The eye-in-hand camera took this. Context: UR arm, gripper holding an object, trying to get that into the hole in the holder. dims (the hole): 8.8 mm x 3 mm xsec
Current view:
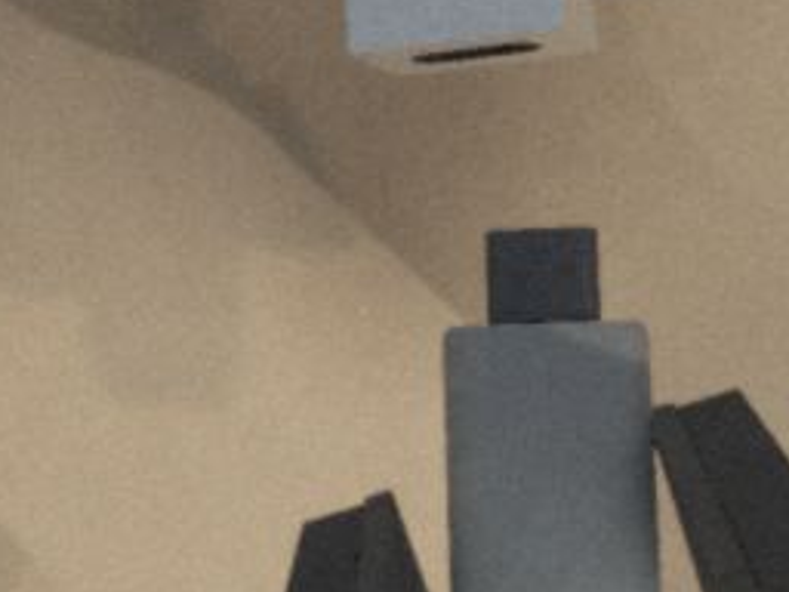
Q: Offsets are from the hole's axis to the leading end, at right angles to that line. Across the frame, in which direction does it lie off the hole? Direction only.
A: right

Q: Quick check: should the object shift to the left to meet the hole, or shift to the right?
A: It should shift to the left.

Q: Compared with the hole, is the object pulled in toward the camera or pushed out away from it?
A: Pushed out
